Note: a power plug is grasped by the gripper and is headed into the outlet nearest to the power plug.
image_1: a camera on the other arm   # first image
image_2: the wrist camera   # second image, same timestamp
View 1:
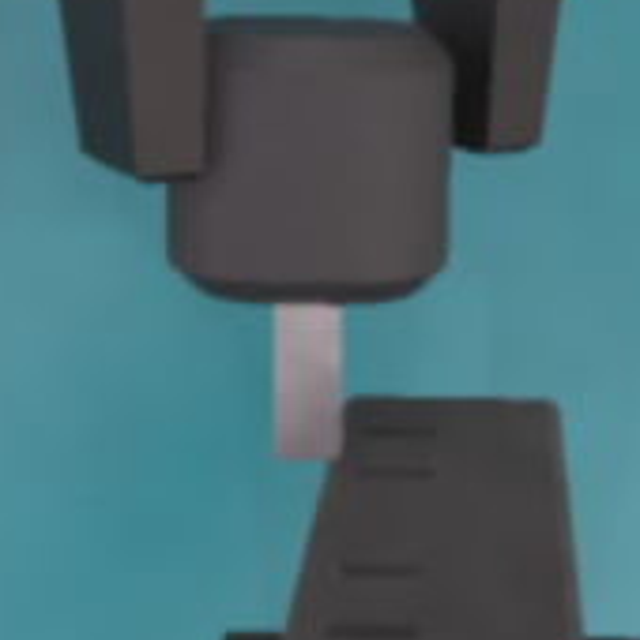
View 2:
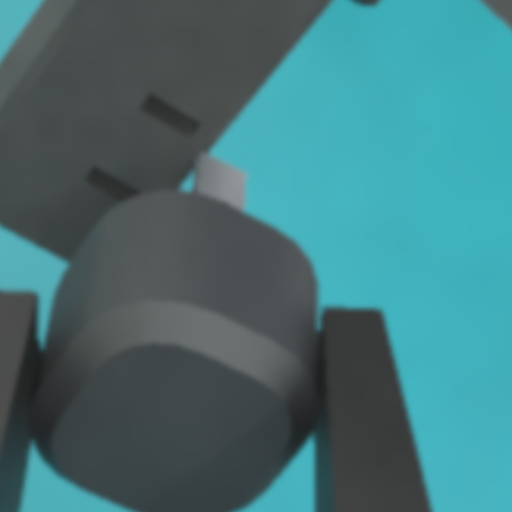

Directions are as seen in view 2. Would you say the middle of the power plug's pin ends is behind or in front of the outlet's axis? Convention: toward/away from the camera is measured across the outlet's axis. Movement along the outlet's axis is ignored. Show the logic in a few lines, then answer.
View 2: leading end at (195, 200), outlet at (141, 152)
View 1: leading end at (309, 439), outlet at (398, 452)
Let g be the gap along the axis, d the offset away from view 2's camera, and s the offset to the right in view 2
s ≈ 7.2 mm
In view 2 it looks 5.1 mm out along the axis: 0.55 g + 0.84 d - 0.03 s = 5.1
In view 1 it looks 1.2 mm out along the axis: 0.95 g + 0.29 d - 0.14 s = 1.2
Solving: g = 0.5 mm, d = 6.0 mm
Answer: Behind
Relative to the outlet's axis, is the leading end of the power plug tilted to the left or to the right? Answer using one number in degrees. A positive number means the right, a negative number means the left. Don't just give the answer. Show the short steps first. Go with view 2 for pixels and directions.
Leading end at (195, 200)
30 mm back along its center line: (178, 360)
If it were straight, that would be at (183, 359)
The difference has a component of 4.4 px to the left
At about 9.26 px/mm, that's 4.4 / 9.26 = 0.5 mm
Its back end leans asin(0.5 / 30) = 1° that way, so its leading end points to the right
Answer: 1
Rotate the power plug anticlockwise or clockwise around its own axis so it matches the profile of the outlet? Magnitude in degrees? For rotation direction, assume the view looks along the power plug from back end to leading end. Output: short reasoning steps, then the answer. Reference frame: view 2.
Across its leading end, its midline runs from (173, 189) to (217, 211)
Matched to the outlet, that would run from (174, 188) to (216, 213)
So it's rolled about 4° anticlockwise
Answer: Clockwise, 4°
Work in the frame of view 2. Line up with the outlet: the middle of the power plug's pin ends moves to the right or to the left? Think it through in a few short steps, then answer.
Leading end at (195, 200), outlet at (141, 152)
Gap along the axis ≈ 0.5 mm
Pushed straight in, it lands at (195, 198)
Its miss has a component of 58.4 px to the right
Scale that way ≈ 8.12 px/mm
Offset = 58.4 / 8.12 = 7.2 mm
Answer: Left
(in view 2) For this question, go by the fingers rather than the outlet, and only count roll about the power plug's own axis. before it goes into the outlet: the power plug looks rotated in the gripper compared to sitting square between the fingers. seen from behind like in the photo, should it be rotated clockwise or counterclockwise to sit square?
counterclockwise
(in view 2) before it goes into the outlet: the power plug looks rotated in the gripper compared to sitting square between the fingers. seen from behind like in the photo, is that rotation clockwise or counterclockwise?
clockwise
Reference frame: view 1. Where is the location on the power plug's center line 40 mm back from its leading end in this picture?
(309, 46)
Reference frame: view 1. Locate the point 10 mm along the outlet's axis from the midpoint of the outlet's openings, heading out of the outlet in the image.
(398, 357)
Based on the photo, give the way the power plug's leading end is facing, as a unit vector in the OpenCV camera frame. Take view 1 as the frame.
[-0.03, 0.96, 0.27]
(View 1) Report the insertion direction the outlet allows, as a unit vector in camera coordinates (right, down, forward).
[-0.02, 0.96, 0.29]
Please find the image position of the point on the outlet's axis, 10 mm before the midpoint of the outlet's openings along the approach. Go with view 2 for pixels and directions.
(135, 198)
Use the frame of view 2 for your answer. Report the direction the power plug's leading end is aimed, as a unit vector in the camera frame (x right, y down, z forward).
[0.04, -0.55, 0.84]
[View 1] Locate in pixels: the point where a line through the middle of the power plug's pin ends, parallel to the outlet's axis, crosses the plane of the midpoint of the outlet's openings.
(309, 444)
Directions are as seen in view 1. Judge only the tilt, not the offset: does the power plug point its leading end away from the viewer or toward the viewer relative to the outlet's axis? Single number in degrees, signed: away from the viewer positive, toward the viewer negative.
-1
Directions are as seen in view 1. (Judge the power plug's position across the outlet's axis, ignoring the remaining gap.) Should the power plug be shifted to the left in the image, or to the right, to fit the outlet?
It should be shifted to the right.
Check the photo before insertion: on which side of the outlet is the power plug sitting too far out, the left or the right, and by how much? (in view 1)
The left, 9.0 mm
